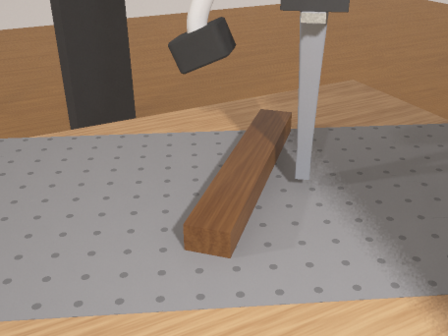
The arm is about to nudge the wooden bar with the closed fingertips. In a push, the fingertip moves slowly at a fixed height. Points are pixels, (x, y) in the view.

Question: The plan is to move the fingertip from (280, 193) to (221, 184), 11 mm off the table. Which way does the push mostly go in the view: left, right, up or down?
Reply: left

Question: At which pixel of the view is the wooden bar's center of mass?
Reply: (248, 167)

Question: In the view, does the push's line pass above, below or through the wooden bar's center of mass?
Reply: Below it

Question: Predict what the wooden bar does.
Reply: It slides, and turns clockwise by about 20° (seen from above).
